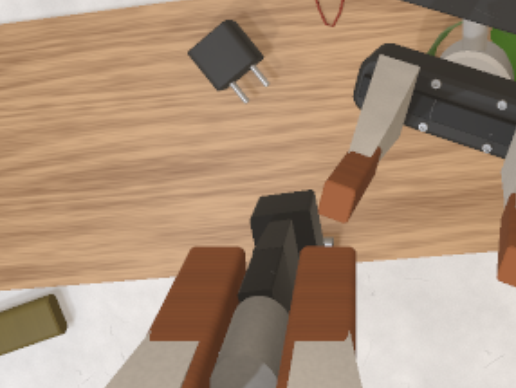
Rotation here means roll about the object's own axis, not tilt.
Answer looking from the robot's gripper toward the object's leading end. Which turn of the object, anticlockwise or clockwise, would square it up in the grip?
Clockwise

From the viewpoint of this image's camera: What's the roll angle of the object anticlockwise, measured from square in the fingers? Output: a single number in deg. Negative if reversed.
9

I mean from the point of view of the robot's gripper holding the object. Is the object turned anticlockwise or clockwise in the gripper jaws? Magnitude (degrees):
9° anticlockwise

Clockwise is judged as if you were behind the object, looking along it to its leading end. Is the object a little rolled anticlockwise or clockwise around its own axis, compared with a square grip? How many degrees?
9° anticlockwise
